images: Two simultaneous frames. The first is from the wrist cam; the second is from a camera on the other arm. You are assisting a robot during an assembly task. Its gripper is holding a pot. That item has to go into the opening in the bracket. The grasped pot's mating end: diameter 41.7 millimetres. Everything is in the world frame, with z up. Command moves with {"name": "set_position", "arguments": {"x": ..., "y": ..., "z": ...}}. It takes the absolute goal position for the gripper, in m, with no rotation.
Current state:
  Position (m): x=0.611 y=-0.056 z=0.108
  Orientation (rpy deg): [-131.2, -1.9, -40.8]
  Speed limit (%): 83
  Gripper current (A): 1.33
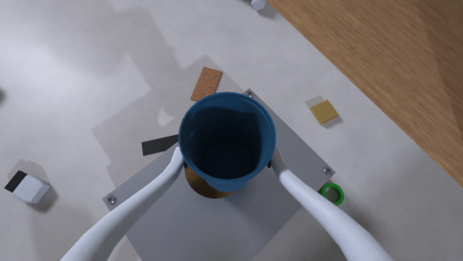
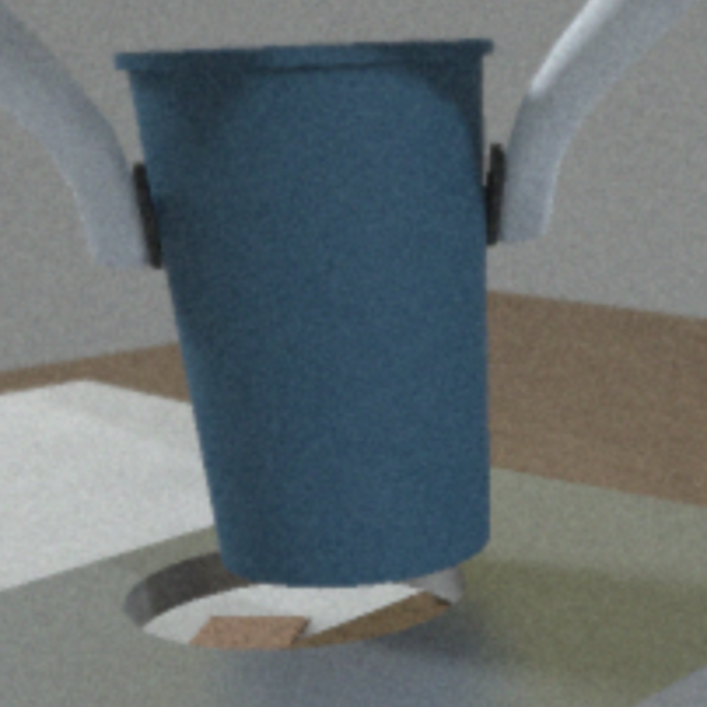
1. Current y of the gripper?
-0.056

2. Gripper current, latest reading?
1.33 A
